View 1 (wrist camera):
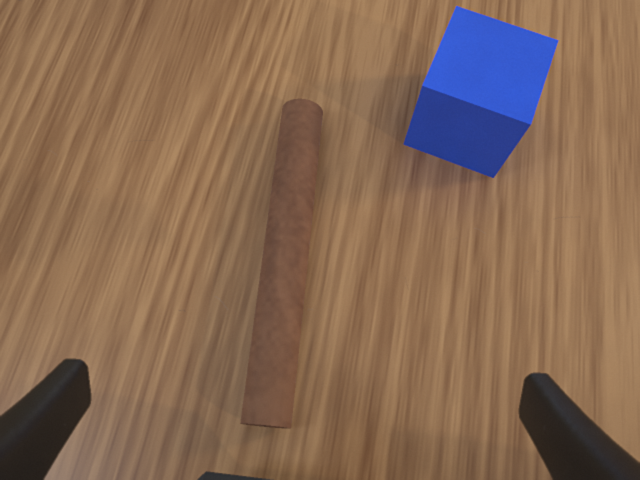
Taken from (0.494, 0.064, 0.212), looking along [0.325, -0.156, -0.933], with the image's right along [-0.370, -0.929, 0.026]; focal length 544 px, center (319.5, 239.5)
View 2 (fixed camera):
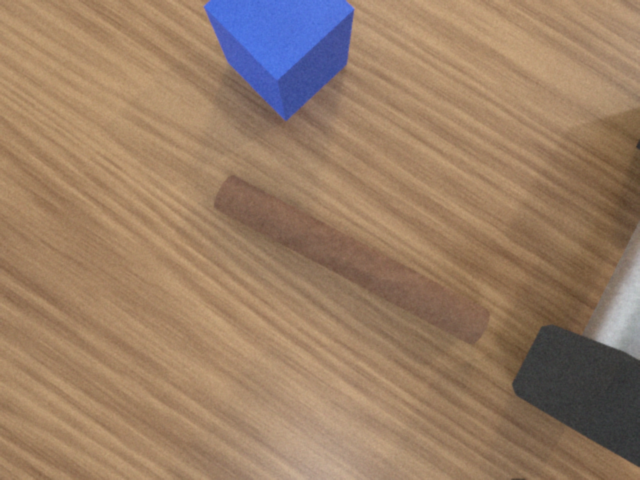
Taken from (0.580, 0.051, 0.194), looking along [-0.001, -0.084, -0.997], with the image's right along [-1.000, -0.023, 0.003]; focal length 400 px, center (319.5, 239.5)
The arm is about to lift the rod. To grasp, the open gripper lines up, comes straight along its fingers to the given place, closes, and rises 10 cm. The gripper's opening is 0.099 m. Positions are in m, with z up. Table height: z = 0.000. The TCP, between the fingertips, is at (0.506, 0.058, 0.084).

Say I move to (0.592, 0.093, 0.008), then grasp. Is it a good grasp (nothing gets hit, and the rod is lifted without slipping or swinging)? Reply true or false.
false

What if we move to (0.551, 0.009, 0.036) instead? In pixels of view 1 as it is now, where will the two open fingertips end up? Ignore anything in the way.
(249, 224) and (530, 234)

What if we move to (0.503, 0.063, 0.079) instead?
(78, 403) and (501, 415)

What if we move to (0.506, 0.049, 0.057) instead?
(160, 380) and (515, 390)

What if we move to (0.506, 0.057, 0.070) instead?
(114, 387) and (505, 398)

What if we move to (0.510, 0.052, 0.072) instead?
(126, 364) and (518, 376)

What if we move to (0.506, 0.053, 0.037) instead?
(164, 392) and (481, 402)
